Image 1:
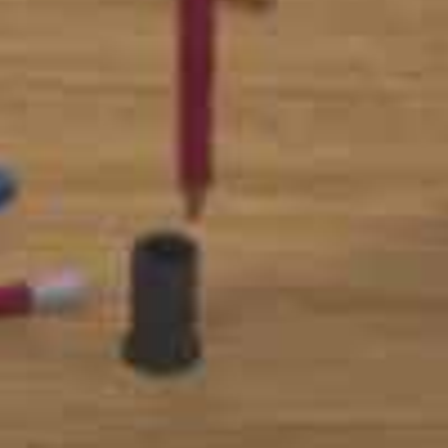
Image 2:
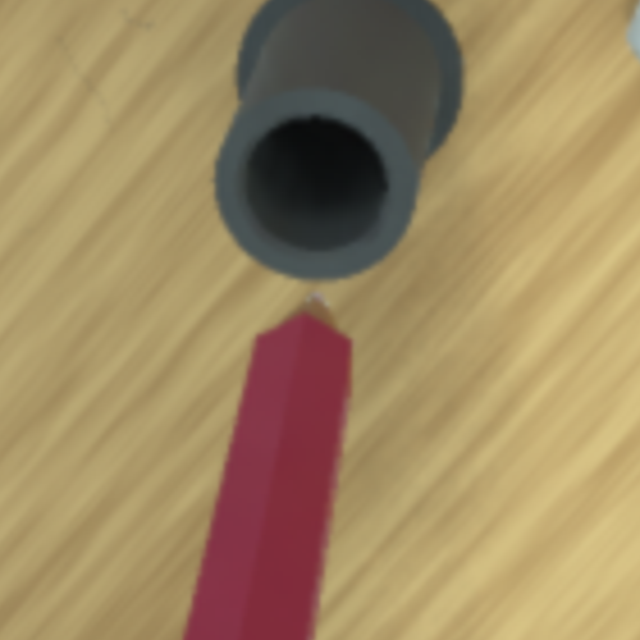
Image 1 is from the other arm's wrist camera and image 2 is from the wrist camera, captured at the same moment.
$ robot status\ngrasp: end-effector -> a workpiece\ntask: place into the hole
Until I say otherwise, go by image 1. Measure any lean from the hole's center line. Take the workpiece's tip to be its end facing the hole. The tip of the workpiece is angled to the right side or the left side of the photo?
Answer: It is angled to the right side.

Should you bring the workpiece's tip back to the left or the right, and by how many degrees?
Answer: The left, 2°

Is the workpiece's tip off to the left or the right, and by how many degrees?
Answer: The right, 2°

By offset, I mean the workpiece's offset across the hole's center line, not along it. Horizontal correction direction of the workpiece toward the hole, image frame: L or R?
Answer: L

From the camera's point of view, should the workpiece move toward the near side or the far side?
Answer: Toward the near side.
